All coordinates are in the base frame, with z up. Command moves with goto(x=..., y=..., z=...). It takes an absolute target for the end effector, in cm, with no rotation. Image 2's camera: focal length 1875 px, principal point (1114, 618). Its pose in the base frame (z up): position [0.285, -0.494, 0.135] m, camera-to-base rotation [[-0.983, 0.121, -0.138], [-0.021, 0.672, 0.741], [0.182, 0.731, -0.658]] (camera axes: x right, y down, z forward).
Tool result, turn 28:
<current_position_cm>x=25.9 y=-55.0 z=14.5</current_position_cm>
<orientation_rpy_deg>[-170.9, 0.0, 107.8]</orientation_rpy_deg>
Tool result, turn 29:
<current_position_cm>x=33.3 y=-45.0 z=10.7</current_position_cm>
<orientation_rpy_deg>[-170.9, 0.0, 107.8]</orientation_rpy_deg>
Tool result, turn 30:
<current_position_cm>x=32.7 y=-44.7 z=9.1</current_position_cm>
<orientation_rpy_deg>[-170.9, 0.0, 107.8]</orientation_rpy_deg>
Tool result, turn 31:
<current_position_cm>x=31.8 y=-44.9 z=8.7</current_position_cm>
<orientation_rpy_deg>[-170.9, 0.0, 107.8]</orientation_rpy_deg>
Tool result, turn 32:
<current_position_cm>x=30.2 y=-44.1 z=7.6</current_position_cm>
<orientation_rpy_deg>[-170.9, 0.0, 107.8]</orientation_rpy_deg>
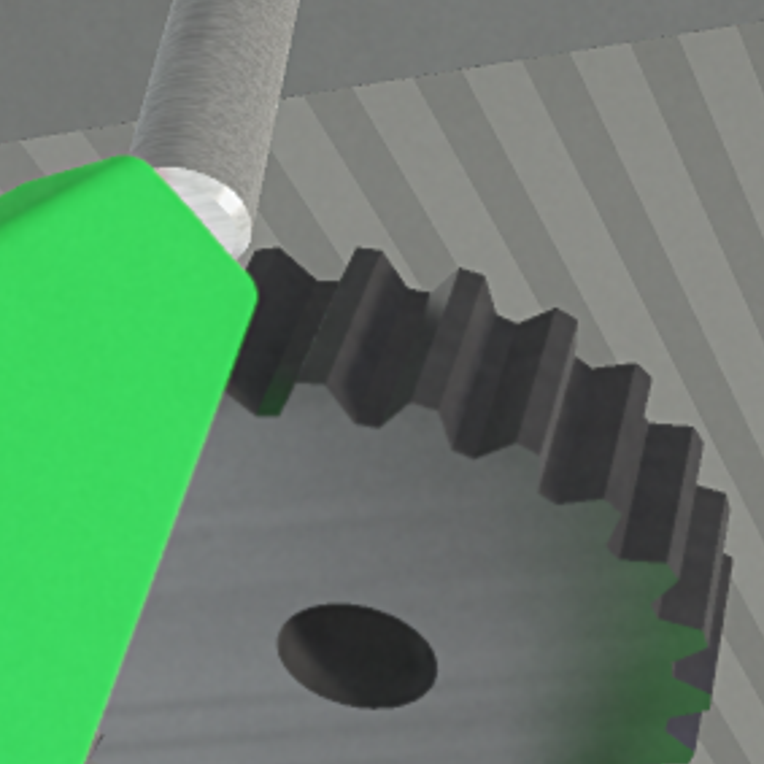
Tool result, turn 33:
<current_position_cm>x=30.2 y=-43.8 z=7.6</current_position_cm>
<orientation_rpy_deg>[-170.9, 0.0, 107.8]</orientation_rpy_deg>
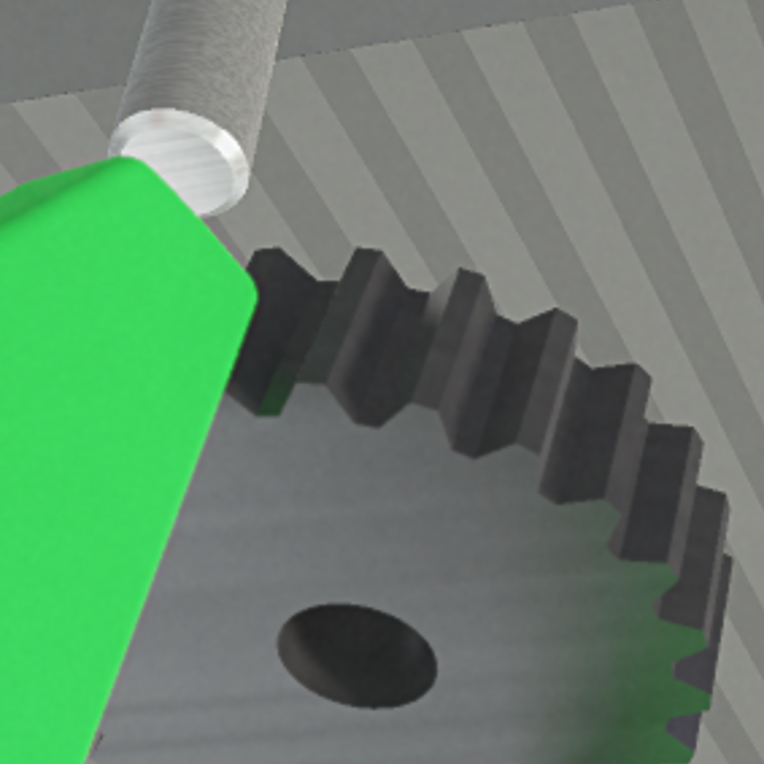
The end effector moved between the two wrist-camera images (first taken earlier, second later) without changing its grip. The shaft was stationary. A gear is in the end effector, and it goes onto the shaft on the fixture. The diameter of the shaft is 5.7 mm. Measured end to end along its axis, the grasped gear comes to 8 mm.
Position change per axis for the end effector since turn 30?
x=-2.5 y=0.9 z=-1.5
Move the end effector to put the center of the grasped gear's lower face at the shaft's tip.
goto(x=31.1, y=-44.5, z=6.0)
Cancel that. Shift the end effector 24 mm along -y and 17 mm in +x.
goto(x=31.9, y=-46.2, z=7.6)
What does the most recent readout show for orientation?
[-170.9, 0.0, 107.8]
